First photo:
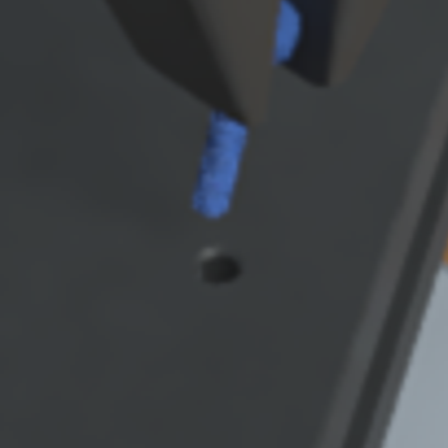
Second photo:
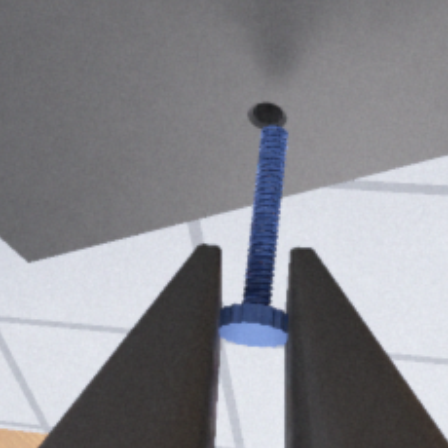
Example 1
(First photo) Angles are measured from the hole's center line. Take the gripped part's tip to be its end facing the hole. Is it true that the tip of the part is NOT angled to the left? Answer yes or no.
no
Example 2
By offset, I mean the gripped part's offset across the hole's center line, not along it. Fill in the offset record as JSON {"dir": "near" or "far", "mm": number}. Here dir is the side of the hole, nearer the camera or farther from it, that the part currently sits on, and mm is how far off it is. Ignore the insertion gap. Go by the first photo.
{"dir": "far", "mm": 3}
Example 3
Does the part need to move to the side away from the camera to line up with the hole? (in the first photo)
No
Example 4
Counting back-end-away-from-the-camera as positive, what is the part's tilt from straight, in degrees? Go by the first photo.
-8 degrees
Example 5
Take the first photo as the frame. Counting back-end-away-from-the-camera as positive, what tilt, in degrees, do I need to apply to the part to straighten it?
8 degrees
